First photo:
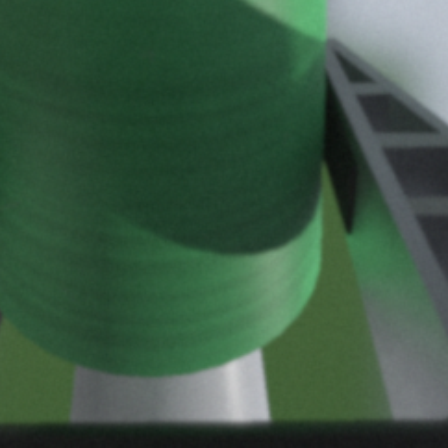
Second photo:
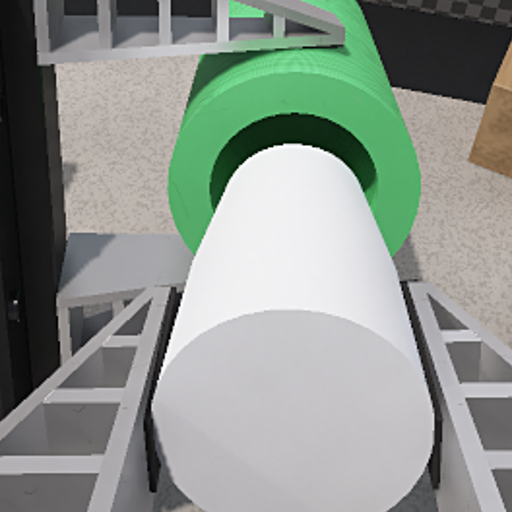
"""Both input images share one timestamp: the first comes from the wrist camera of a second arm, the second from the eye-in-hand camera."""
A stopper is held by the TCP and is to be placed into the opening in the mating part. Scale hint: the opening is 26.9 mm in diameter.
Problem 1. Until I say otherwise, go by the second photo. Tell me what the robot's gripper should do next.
Move the stopper 2.1 mm further from the camera. Then guide it straight in.
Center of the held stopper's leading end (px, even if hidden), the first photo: (168, 294)
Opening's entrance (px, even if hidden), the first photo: (150, 225)
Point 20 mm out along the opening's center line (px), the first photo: (152, 367)
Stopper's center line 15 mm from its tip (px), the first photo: (169, 401)
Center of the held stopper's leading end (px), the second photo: (293, 208)
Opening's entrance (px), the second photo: (293, 190)
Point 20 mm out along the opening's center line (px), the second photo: (297, 263)
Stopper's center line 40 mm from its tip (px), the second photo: (291, 415)
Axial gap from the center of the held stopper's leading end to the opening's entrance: 9.3 mm
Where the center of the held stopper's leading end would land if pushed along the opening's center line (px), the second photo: (292, 178)
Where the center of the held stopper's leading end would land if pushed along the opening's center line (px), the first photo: (167, 226)
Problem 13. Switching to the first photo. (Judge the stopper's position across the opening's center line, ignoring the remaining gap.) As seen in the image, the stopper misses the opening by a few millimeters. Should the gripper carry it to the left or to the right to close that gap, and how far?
To the left, 2.1 mm
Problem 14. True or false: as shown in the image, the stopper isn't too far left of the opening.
True
